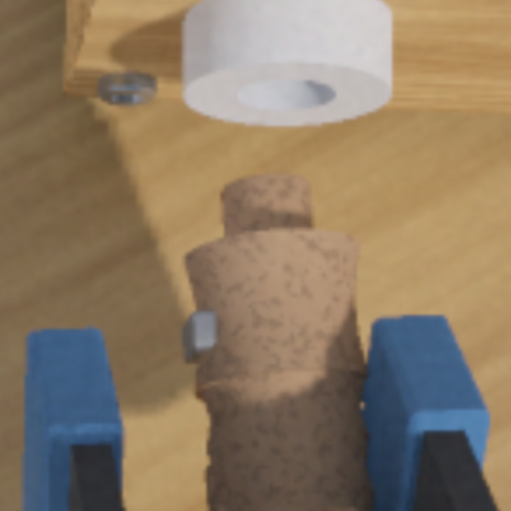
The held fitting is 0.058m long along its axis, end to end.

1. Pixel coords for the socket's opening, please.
(286, 95)
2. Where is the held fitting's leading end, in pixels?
(265, 186)
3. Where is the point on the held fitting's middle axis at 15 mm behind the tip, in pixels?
(279, 358)
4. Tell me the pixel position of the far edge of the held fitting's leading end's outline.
(265, 198)
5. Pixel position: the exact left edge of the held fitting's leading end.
(220, 190)
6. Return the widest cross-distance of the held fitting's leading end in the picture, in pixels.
90
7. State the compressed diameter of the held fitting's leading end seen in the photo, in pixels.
25
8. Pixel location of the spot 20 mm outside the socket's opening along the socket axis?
(284, 319)
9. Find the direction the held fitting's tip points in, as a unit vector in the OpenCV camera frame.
[-0.04, -0.97, 0.23]
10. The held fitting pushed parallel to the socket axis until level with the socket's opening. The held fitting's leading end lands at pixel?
(266, 80)
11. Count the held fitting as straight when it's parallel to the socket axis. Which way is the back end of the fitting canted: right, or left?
It's canted right.
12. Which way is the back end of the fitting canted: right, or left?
It's canted right.
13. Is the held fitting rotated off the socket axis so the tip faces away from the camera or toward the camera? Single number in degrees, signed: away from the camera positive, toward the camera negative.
+0.8
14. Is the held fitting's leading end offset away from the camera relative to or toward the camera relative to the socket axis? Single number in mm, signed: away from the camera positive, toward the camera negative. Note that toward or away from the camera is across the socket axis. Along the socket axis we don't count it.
-4.1
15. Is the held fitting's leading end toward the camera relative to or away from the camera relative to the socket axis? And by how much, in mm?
4.1 mm toward
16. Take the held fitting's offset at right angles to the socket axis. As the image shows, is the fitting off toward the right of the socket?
No
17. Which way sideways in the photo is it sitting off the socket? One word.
left
